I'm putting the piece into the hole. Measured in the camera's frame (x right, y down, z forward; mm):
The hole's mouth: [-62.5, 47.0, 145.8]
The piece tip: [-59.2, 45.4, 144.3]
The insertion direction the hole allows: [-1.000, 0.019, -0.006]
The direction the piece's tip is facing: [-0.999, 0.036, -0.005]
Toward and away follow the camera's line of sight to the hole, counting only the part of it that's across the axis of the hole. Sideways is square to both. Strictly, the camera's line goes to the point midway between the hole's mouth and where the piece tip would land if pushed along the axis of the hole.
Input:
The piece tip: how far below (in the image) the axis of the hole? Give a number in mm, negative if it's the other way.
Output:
-0.9
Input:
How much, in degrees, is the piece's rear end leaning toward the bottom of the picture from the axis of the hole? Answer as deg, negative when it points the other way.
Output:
-1
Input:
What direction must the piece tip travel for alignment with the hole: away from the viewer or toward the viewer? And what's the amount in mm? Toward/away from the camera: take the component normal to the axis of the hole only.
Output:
Away, 1.9 mm
